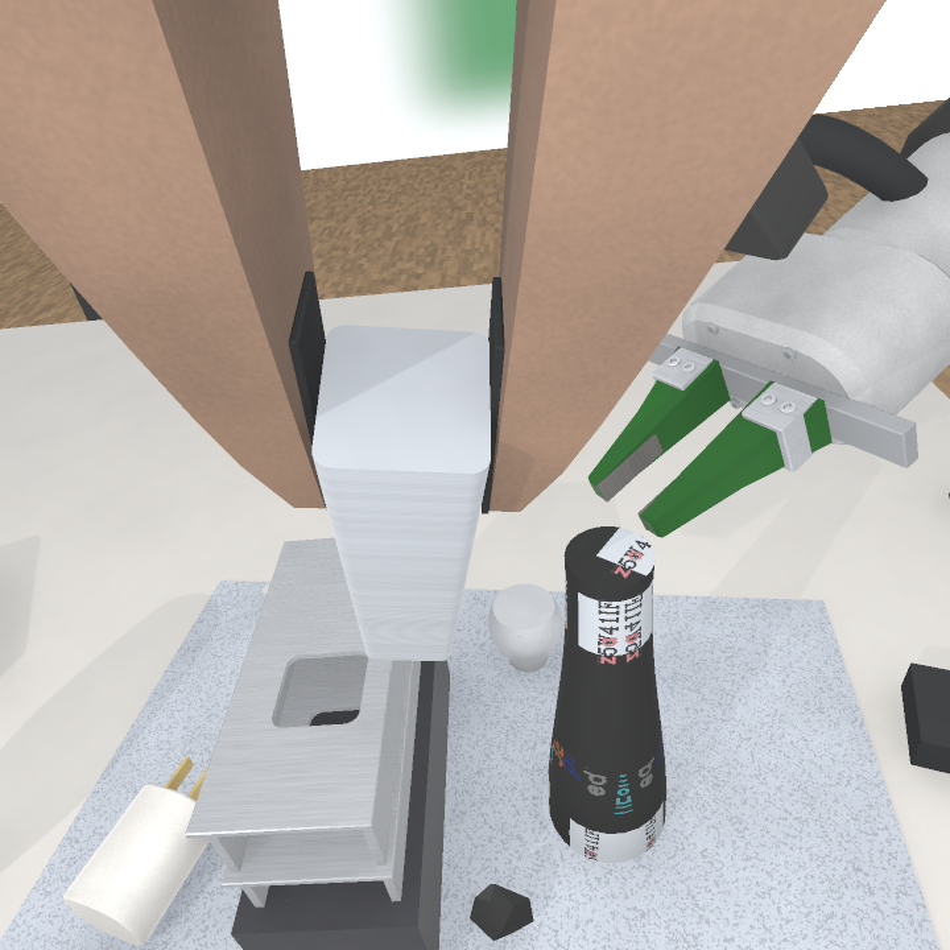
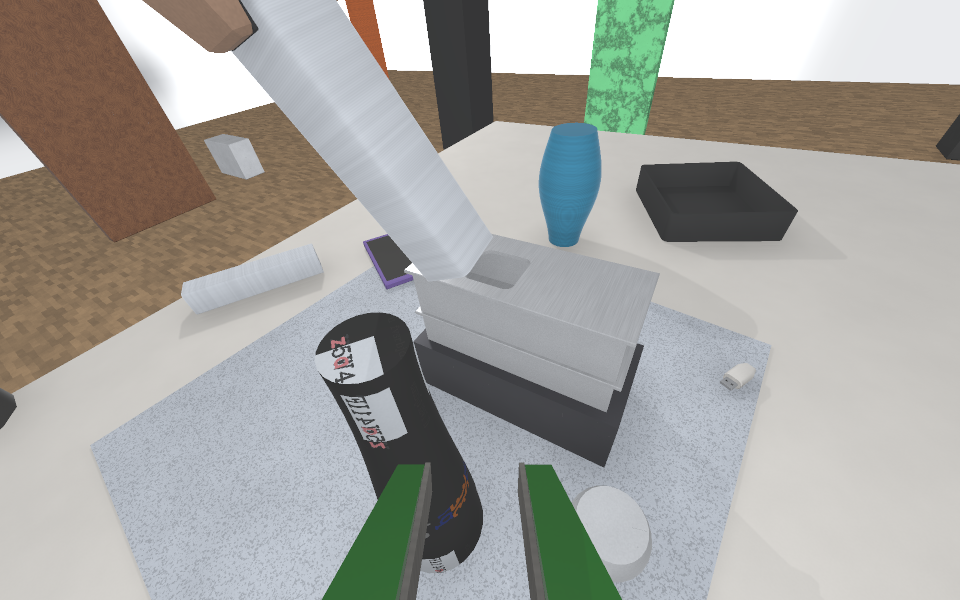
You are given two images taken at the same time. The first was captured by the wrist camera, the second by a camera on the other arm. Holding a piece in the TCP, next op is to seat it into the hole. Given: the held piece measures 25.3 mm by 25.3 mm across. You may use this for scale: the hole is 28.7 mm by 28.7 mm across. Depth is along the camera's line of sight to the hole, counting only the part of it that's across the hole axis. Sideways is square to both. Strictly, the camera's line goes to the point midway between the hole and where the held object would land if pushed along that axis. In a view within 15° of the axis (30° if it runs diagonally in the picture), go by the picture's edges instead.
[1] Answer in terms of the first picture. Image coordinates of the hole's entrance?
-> (321, 687)

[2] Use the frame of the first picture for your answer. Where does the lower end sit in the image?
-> (410, 618)

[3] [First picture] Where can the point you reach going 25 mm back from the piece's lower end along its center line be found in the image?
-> (409, 593)

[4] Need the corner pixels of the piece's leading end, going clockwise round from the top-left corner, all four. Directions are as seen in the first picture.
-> (371, 577), (452, 580), (451, 661), (365, 659)

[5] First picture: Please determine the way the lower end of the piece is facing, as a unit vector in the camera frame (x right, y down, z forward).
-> [-0.08, 0.45, 0.89]

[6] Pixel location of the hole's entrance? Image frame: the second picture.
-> (497, 268)

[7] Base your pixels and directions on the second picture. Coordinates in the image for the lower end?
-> (459, 258)

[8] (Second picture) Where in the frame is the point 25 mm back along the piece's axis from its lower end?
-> (423, 210)

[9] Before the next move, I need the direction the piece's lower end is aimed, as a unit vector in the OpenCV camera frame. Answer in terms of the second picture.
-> [0.53, 0.68, 0.51]

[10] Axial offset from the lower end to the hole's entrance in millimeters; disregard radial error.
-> 28.7 mm

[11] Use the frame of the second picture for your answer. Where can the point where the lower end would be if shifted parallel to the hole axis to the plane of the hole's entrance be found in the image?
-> (466, 308)

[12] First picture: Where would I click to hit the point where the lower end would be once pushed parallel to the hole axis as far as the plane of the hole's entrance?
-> (424, 677)

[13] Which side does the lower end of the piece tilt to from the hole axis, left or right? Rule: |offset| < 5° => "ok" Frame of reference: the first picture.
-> ok

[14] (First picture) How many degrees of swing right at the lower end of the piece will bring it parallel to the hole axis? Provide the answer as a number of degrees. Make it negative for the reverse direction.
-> +0.4

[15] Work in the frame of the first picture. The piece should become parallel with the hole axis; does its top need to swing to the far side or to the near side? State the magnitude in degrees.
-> 28.2° to the far side

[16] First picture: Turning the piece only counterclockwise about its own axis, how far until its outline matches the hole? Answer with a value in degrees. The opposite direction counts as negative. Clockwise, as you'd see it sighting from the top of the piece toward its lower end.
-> +0.4

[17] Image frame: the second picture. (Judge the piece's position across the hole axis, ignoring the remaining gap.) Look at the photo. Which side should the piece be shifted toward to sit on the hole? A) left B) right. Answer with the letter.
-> B

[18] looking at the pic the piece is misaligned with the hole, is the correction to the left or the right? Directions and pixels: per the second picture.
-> to the right
